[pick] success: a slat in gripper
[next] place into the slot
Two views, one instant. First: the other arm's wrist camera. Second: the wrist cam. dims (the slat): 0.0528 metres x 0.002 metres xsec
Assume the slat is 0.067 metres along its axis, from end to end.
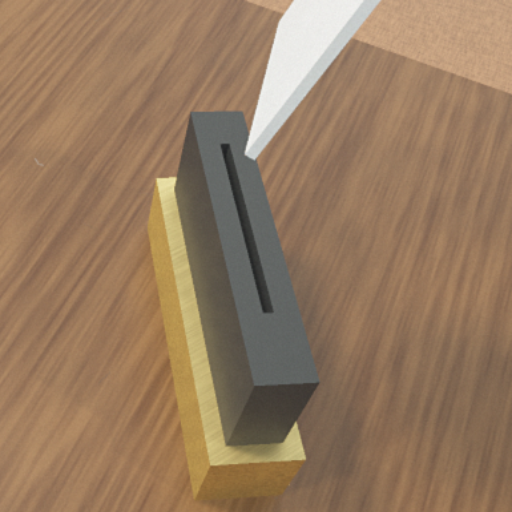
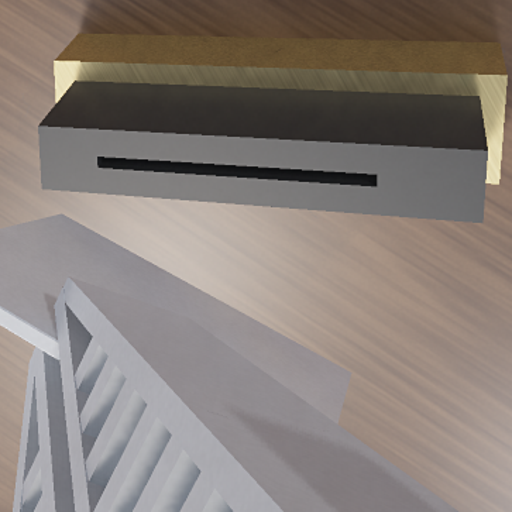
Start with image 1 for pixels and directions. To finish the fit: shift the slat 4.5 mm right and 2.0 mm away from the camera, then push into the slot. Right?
No. Tilt the slat's back end 18° left and 10° towards the camera, pivoting on its leading end. Twist it 23° counterclockwise, as seen from its back end. Then make that move, and guide it straight in.

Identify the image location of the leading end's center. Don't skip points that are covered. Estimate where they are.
(267, 84)

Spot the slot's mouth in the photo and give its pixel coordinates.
(245, 222)

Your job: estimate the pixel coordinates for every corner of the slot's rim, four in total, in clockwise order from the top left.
(220, 143), (229, 143), (274, 312), (263, 313)

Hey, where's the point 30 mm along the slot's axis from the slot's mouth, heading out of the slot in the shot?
(276, 129)

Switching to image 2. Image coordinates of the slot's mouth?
(230, 171)

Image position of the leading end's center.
(196, 294)

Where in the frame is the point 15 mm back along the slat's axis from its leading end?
(179, 306)

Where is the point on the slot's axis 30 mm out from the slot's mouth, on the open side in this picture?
(207, 236)

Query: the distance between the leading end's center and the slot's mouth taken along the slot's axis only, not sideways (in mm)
41.9 mm

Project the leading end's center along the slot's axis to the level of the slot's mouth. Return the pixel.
(230, 193)

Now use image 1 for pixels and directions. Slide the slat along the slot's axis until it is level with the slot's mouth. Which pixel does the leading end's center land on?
(225, 222)
